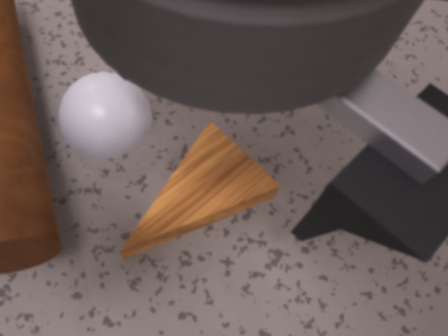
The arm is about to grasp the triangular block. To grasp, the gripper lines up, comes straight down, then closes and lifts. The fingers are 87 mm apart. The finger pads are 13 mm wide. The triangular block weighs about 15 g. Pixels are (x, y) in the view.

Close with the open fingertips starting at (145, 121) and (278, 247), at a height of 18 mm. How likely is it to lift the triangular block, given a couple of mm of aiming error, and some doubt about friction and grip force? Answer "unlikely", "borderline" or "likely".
unlikely
